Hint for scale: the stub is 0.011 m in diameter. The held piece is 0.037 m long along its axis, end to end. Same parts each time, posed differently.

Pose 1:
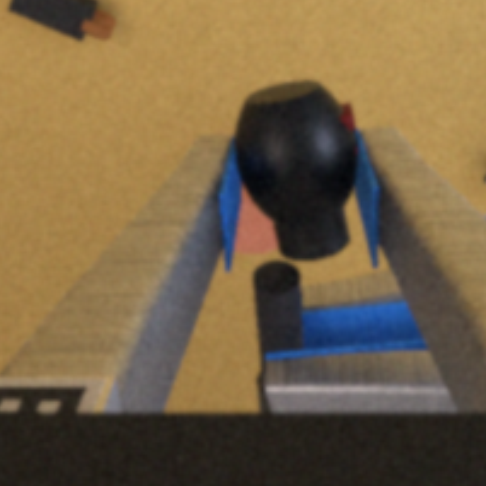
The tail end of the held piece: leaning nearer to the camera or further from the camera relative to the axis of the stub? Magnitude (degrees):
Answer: further, 16 degrees

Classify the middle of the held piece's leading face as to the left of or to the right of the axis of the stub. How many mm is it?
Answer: right, 9.0 mm
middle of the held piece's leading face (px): (314, 244)
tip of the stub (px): (276, 276)
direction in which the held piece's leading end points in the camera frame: [0.23, 0.93, 0.27]

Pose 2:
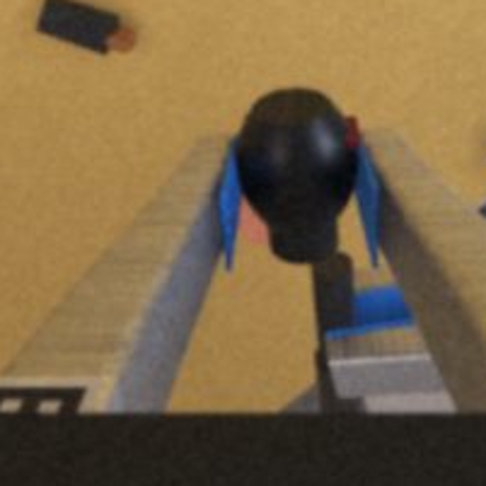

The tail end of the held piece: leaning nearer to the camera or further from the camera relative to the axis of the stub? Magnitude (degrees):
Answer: further, 2 degrees

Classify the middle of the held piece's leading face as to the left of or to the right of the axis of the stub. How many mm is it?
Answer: left, 6.3 mm
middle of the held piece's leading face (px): (303, 242)
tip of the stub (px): (331, 264)
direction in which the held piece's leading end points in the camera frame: [0.14, 0.85, 0.51]

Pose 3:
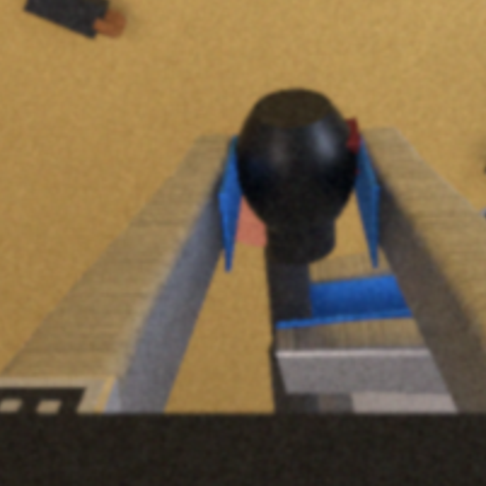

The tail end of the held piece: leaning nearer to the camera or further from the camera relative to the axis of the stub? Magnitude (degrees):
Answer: 0 degrees

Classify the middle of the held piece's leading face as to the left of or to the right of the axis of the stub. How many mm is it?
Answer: right, 3.7 mm
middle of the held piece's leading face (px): (301, 241)
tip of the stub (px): (286, 249)
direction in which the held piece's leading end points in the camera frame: [0.12, 0.84, 0.53]
